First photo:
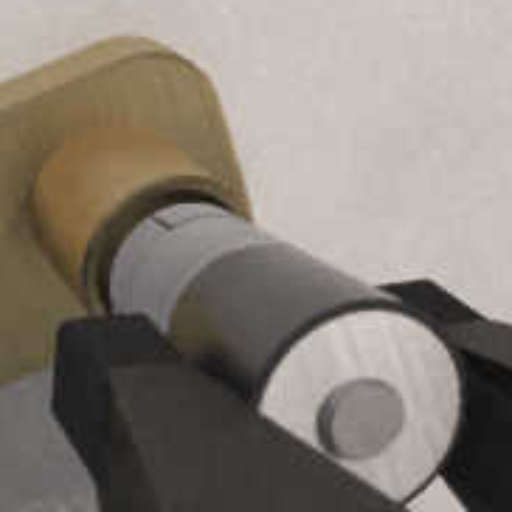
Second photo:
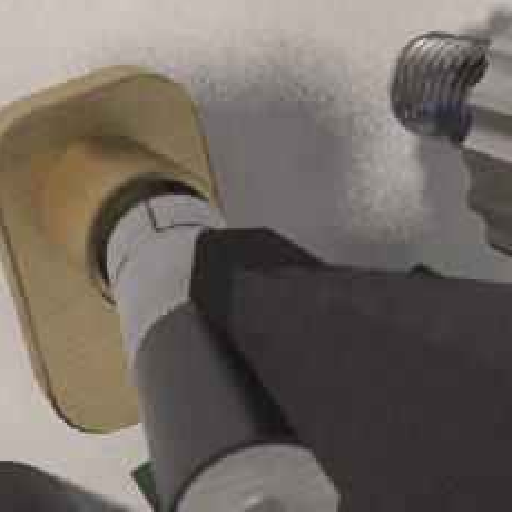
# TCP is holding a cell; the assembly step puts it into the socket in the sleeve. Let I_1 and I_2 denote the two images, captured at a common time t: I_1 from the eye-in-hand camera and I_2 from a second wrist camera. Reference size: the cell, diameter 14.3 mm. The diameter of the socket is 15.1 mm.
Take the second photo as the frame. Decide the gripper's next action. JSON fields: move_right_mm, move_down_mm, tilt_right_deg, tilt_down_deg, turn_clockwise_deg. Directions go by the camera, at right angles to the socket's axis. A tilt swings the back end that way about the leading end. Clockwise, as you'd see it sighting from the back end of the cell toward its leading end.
{"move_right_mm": 0.0, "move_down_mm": 0.0, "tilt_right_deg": 11, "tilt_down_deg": -7, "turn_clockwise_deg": 0}

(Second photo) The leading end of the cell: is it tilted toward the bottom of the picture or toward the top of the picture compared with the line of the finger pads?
up
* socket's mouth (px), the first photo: [173, 266]
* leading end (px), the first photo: [186, 280]
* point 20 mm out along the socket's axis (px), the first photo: [253, 346]
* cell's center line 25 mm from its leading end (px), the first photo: [256, 335]
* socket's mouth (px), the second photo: [157, 242]
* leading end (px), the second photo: [168, 251]
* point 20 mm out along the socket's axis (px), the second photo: [223, 295]
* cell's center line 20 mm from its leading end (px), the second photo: [197, 334]
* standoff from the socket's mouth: 3.8 mm
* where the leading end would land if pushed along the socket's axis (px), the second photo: [157, 242]
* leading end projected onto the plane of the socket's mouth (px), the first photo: [172, 266]

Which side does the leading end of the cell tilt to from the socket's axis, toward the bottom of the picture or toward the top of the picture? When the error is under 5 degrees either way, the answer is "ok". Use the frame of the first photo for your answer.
down

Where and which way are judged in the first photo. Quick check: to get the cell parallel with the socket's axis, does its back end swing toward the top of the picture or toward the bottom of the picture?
down

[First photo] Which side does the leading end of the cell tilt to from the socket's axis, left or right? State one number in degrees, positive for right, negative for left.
8

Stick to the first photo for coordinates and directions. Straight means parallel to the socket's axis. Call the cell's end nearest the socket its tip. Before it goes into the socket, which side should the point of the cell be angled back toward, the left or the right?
It should be angled back toward the left.
